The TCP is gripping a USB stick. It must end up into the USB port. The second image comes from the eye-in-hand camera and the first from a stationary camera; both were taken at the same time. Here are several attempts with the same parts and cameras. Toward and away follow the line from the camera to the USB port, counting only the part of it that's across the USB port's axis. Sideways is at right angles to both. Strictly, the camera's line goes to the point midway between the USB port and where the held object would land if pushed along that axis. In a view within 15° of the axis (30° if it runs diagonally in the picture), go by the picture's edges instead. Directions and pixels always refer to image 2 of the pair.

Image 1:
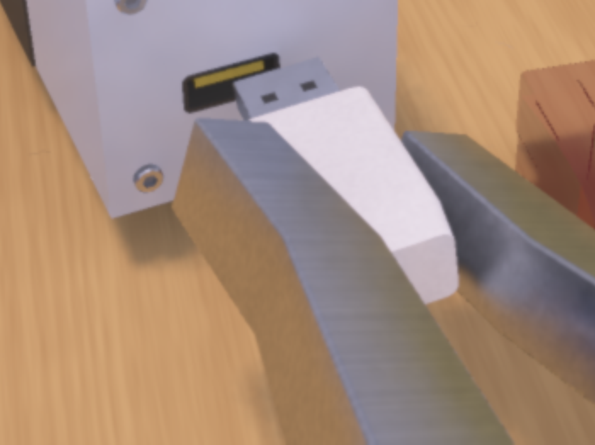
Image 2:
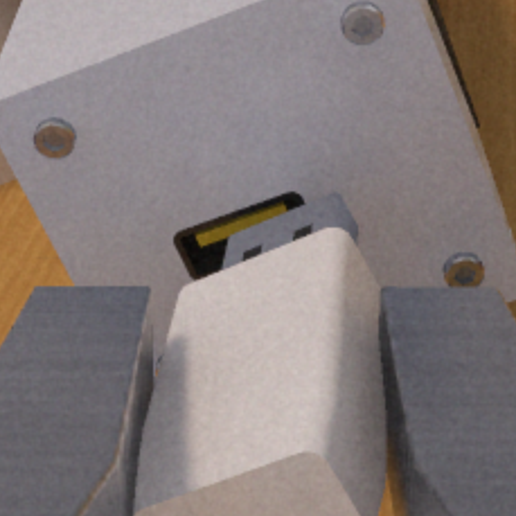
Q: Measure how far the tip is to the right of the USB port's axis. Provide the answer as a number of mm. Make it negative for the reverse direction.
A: +4.7

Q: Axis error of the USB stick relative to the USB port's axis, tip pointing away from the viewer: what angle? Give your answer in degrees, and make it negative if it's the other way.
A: +1
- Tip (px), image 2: [293, 231]
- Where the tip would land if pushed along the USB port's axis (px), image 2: [292, 214]

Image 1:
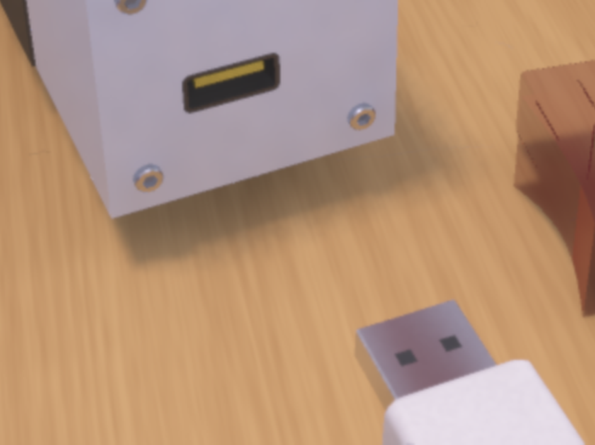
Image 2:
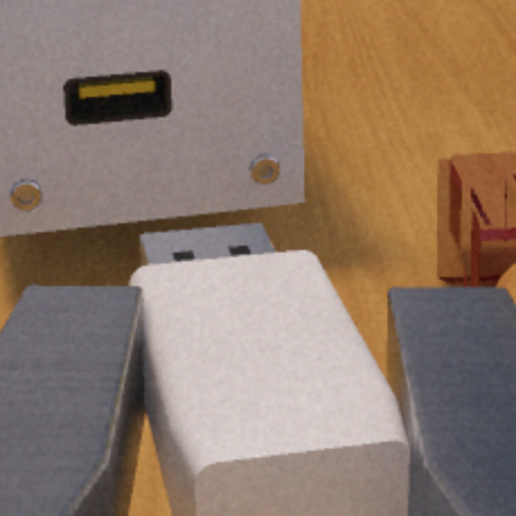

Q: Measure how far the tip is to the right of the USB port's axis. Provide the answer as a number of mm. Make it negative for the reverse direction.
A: +1.1

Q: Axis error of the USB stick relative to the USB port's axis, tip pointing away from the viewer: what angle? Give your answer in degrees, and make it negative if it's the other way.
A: -3
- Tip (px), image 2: [201, 248]
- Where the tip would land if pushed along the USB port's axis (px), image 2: [132, 108]

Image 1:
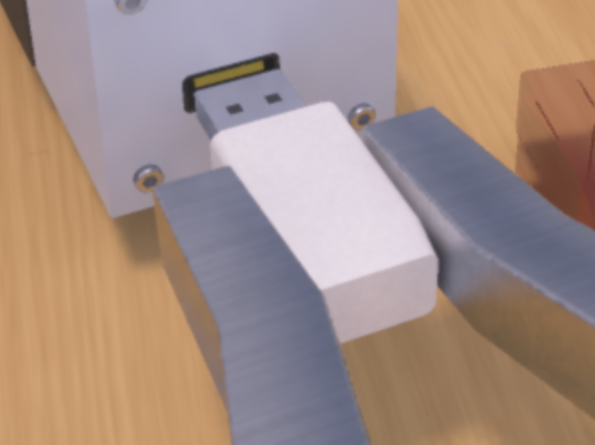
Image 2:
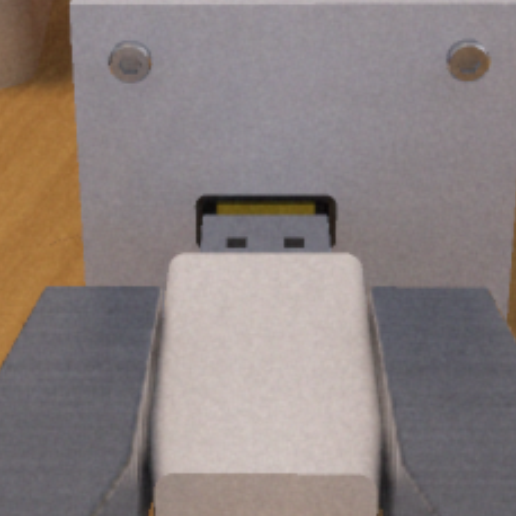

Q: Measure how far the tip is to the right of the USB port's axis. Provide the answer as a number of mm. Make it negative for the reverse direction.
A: -0.1

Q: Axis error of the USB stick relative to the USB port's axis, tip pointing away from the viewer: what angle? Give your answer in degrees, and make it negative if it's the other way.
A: 0
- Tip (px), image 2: [265, 234]
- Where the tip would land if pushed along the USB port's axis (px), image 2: [265, 221]

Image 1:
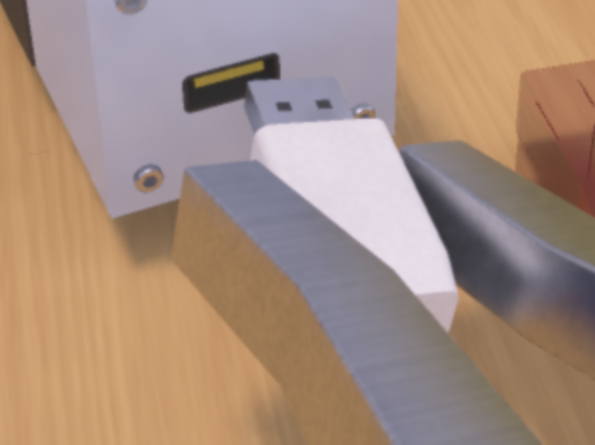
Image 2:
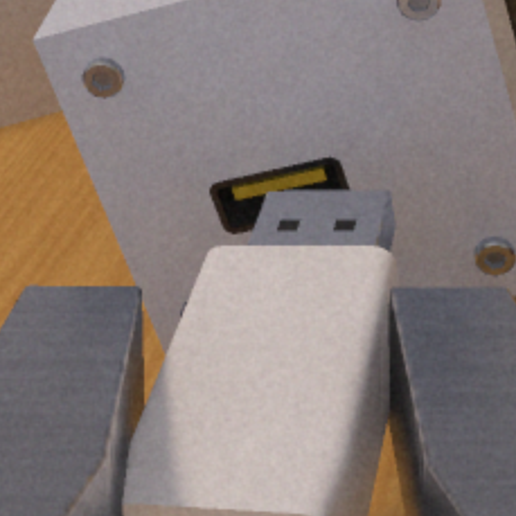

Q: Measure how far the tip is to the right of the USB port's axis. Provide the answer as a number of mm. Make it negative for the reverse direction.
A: +5.0

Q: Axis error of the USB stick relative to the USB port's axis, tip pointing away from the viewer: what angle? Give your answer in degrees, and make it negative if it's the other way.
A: -6
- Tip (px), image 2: [331, 208]
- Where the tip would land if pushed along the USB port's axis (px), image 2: [334, 177]

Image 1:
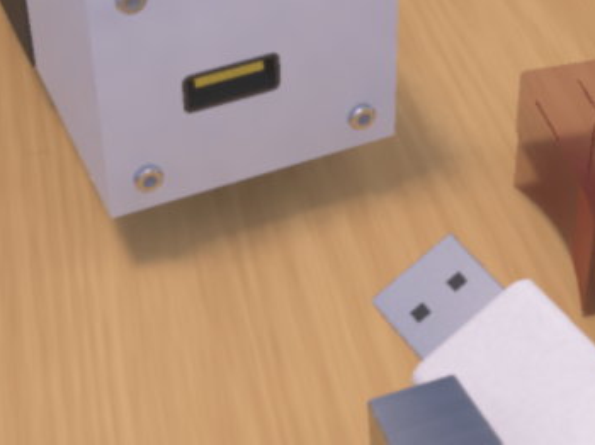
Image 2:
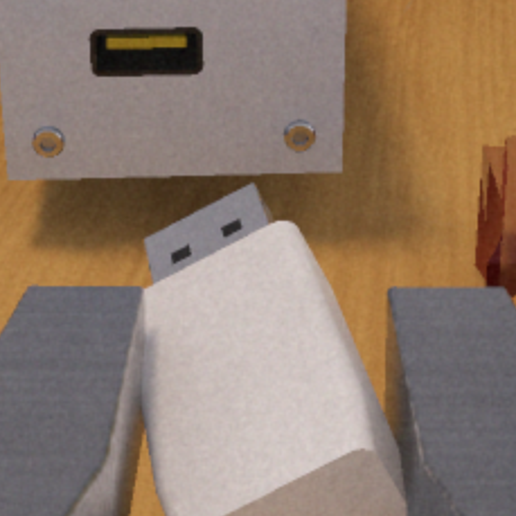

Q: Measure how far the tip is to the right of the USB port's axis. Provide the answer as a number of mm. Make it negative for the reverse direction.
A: +6.7

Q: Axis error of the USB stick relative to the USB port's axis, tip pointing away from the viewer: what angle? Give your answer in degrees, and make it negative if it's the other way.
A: -2
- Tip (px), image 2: [207, 227]
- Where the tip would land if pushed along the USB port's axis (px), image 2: [201, 63]
